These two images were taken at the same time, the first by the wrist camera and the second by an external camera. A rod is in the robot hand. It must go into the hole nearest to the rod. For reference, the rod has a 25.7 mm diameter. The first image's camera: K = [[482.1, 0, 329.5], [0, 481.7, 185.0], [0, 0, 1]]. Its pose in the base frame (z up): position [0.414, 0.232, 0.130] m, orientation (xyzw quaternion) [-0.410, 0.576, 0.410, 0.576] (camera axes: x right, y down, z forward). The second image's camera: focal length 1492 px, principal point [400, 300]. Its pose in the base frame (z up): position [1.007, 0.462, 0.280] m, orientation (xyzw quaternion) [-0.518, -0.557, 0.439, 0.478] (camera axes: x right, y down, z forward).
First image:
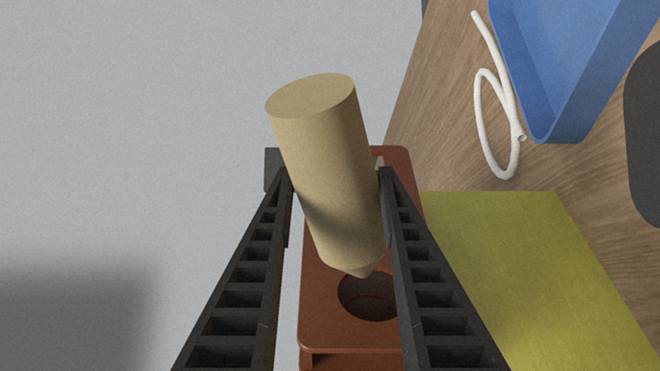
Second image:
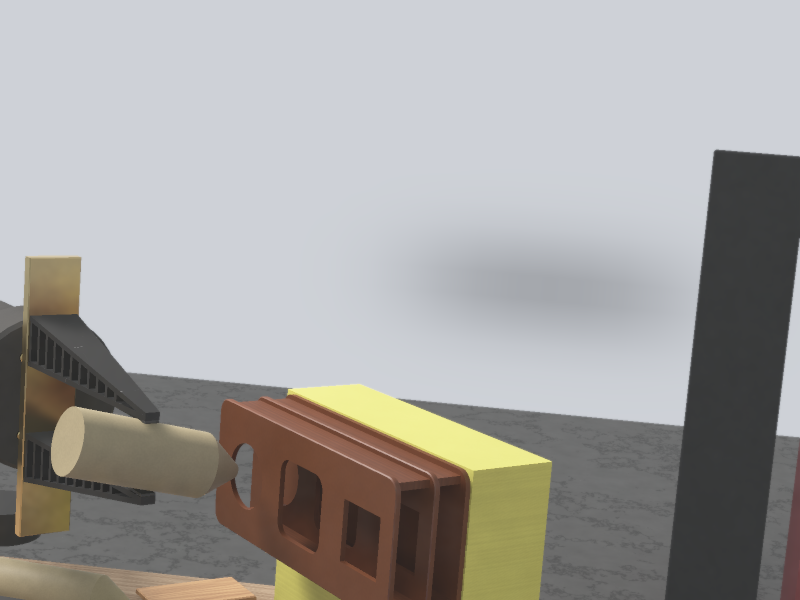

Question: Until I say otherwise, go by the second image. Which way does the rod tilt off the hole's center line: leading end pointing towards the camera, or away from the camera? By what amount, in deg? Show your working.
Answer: If it were straight, the rod would be seen about 62° from end-on
It's seen about 58° from end-on
Its tail end leans 62 - 58 = 4° towards the camera, so its leading end points away from the camera
Answer: away, 4°

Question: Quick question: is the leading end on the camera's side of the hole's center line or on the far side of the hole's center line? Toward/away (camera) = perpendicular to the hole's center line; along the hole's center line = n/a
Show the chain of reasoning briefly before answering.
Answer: The second image: leading end at [234, 470], hole at [245, 476]
The first image: leading end at [363, 272], hole at [373, 292]
Let g be the gap along the axis, d the offset away from the second image's camera, and s the offset downward in the second image
s ≈ -2.6 mm
In the second image it looks 4.3 mm out along the axis: 0.88 g + 0.47 d = 4.3
In the first image it looks 6.7 mm out along the axis: 0.66 g - 0.67 d + 0.33 s = 6.7
Solving: g = 7.1 mm, d = -4.2 mm
Answer: camera's side

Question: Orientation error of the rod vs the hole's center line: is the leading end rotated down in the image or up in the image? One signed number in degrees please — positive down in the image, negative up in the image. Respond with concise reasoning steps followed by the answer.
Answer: Leading end at [234, 470]
50 mm back along its center line: [121, 450]
If it were straight, that would be at [115, 483]
The difference has a component of 31.6 px up in the image
At about 2.7 px/mm, that's 31.6 / 2.7 = 11.7 mm
Its tail end leans asin(11.7 / 50) = 14° that way, so its leading end points down in the image
Answer: 14
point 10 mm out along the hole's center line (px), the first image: [375, 273]
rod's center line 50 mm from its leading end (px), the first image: [328, 159]
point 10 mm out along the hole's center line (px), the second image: [223, 478]
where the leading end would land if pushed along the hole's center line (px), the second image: [250, 469]
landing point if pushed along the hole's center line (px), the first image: [362, 285]
